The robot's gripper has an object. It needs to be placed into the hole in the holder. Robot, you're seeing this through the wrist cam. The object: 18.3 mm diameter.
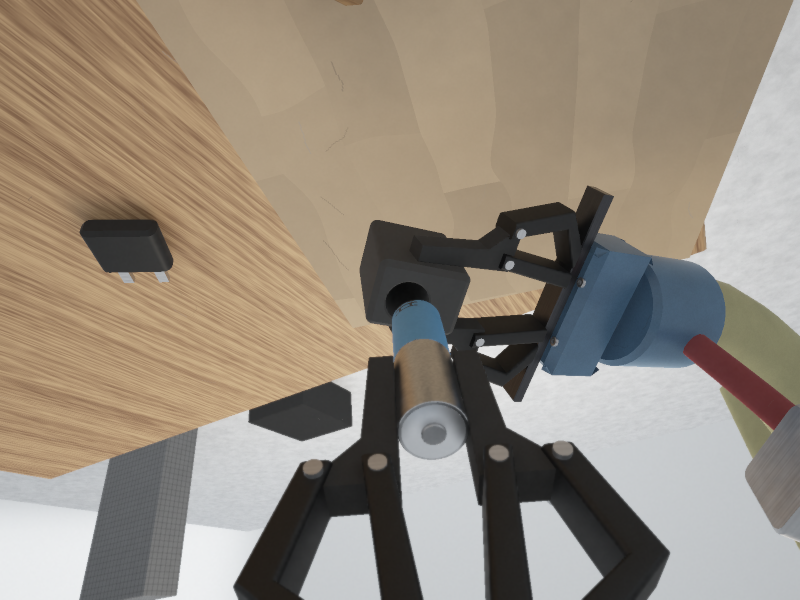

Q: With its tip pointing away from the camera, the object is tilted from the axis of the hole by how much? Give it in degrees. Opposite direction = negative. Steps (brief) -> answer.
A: If it were straight, the object would be seen about 32° from end-on
It's seen about 26° from end-on
Its rear end leans 32 - 26 = 6° toward the camera, so its tip points away from the camera
Final answer: 6
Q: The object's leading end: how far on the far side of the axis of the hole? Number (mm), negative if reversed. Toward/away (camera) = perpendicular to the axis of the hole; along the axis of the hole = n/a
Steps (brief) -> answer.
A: Tip at (416, 322), hole at (407, 302)
Gap along the axis ≈ 29.7 mm
Pushed straight in, it lands at (405, 286)
Its miss has a component of 15.7 px toward the camera
Scale that way ≈ 2.07 px/mm
Offset = 15.7 / 2.07 = 7.6 mm
Final answer: -7.6
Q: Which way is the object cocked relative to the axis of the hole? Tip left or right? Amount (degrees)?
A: right, 4°
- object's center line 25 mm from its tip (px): (421, 355)
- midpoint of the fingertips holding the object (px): (423, 367)
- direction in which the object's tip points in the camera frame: [-0.04, -0.39, 0.92]
